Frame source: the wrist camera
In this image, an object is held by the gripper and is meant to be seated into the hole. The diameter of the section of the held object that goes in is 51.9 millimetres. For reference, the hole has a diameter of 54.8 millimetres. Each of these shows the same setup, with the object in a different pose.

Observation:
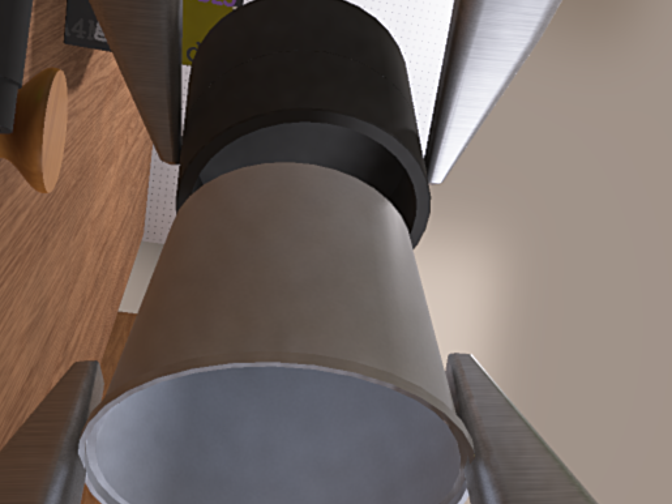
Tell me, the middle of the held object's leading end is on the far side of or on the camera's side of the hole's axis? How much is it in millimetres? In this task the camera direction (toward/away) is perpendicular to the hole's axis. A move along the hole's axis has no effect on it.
9.8 mm to the camera's side

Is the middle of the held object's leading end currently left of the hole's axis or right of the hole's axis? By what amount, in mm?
3.4 mm left

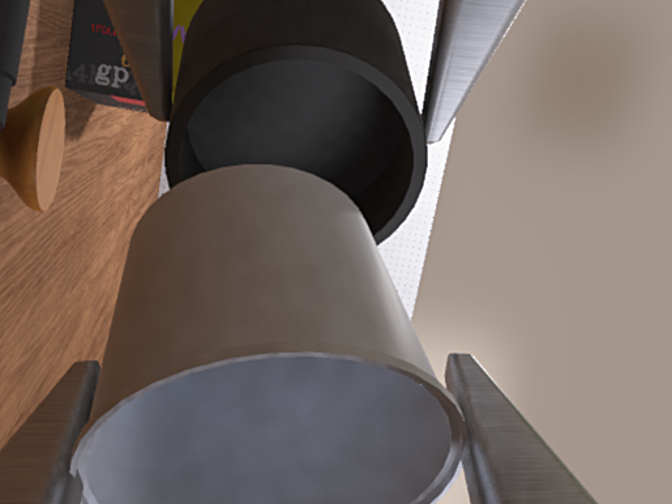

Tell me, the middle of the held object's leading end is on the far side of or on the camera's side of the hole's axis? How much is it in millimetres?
6.0 mm to the far side

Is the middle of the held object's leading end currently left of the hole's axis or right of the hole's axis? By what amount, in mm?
10.2 mm left

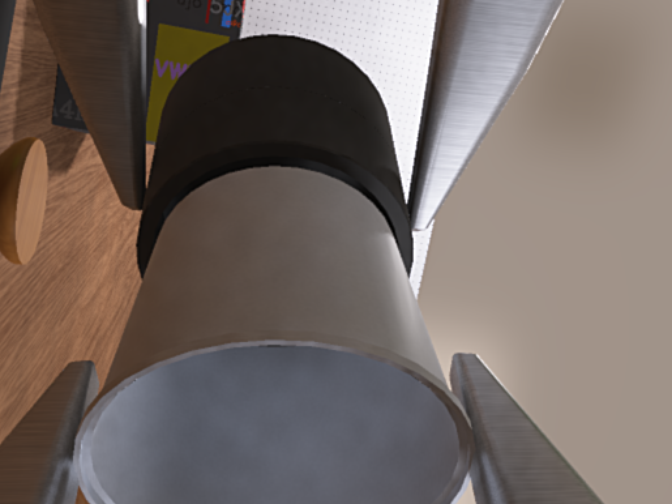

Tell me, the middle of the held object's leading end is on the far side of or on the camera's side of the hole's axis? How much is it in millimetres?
2.7 mm to the camera's side

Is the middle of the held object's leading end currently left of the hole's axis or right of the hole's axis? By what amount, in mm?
0.1 mm right

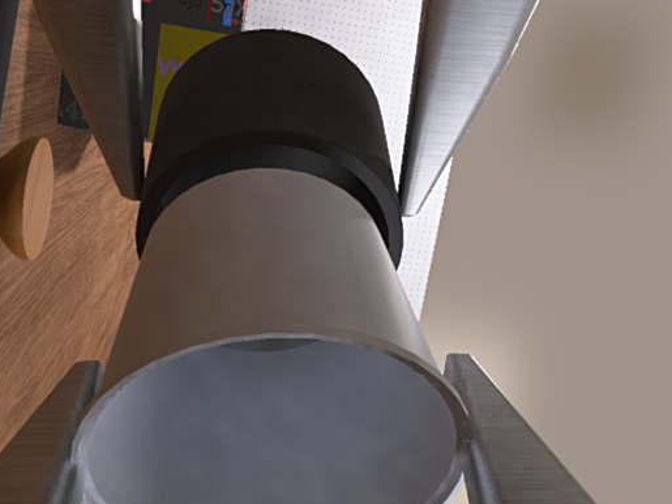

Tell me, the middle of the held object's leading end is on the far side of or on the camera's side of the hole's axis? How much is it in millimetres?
3.7 mm to the camera's side

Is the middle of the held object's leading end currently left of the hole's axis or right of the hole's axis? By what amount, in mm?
1.2 mm left

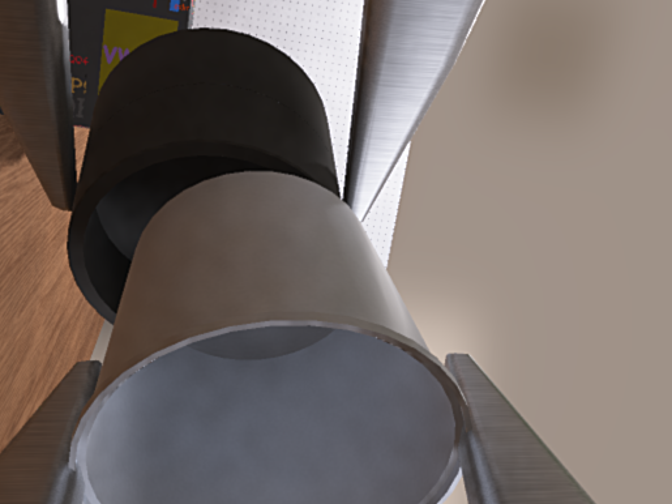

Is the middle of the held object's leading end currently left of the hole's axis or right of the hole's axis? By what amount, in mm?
9.6 mm right

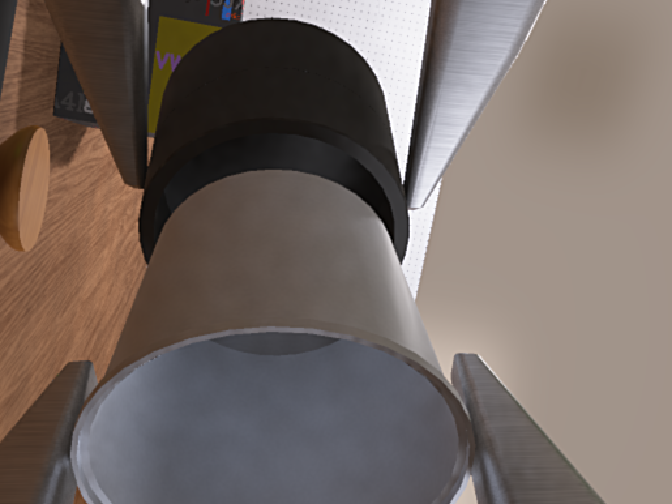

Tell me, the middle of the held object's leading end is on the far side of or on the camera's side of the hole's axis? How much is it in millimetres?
0.0 mm

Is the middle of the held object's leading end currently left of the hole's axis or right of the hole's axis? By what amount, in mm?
0.0 mm

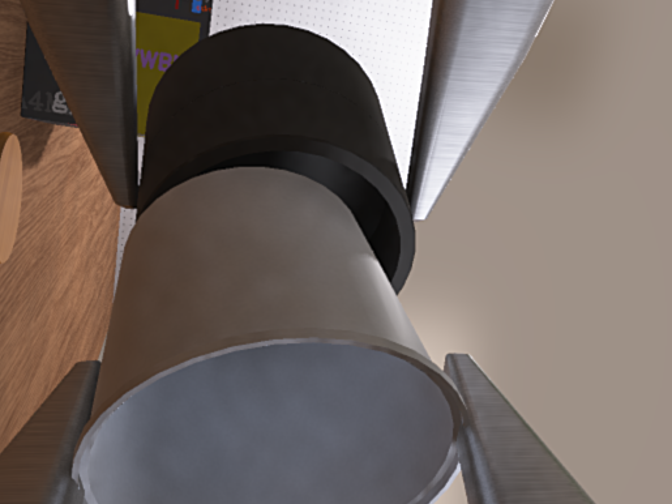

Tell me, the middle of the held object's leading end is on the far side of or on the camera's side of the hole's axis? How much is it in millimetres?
0.1 mm to the camera's side

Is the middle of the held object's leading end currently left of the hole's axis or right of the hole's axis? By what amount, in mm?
6.9 mm left

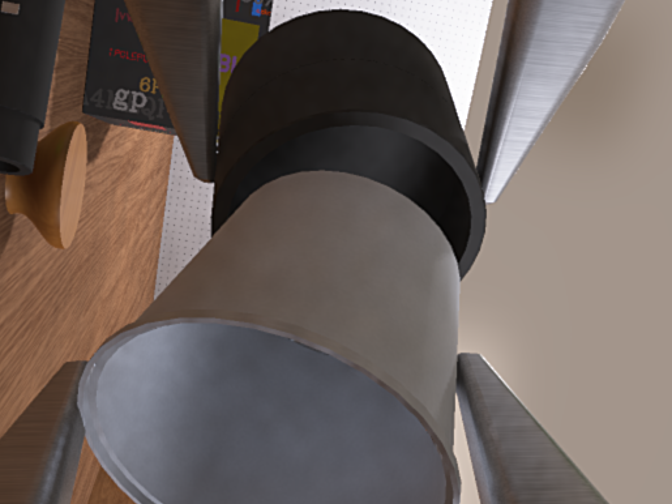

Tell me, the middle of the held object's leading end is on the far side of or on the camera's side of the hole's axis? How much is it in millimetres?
2.7 mm to the far side

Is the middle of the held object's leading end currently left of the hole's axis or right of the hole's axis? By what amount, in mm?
2.7 mm left
